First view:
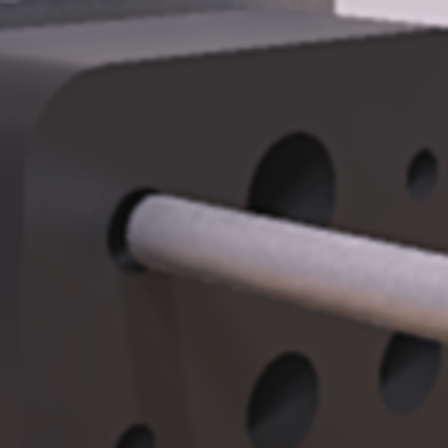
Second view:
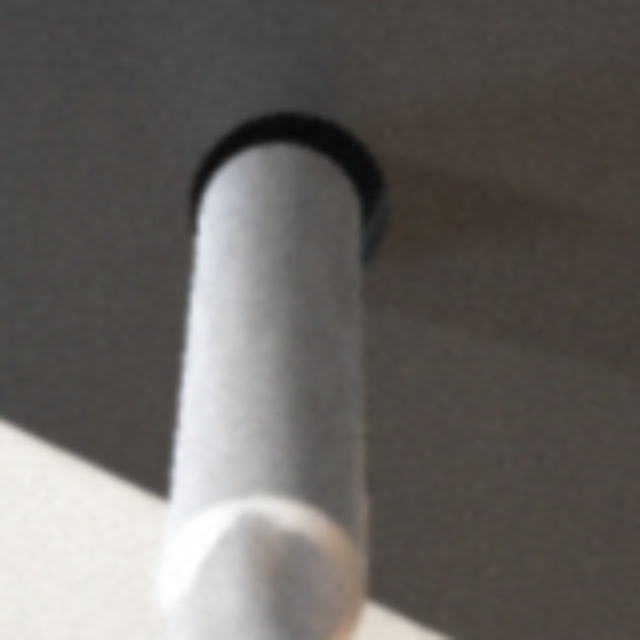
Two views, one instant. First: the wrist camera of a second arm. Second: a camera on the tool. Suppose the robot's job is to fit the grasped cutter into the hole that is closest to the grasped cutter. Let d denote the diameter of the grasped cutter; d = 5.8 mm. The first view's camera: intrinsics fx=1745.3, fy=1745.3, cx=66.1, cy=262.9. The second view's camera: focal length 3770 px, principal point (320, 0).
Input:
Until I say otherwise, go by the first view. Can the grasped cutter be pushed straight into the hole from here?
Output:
Yes. It's lined up and straight, so push it straight in.
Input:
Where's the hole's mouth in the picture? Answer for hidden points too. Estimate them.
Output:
(139, 230)
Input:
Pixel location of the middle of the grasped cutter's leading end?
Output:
(148, 229)
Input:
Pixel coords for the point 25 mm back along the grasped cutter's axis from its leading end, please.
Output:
(396, 287)
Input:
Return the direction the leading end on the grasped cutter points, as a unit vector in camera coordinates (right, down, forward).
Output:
[-0.67, -0.18, 0.72]
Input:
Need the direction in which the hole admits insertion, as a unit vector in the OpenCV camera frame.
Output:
[-0.67, -0.18, 0.72]
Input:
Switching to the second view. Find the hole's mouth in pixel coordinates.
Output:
(289, 206)
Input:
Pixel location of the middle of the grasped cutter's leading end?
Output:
(281, 214)
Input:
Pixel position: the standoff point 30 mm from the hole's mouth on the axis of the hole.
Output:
(279, 557)
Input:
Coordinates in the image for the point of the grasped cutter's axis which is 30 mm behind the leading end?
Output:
(265, 570)
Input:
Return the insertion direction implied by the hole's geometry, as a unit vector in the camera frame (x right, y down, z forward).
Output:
[0.00, -0.29, 0.96]
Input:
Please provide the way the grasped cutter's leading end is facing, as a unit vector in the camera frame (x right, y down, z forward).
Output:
[0.00, -0.28, 0.96]
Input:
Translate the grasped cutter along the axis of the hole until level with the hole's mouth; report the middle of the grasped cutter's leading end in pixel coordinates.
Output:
(281, 204)
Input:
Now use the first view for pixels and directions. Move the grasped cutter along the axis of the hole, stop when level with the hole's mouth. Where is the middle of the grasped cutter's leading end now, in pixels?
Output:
(138, 227)
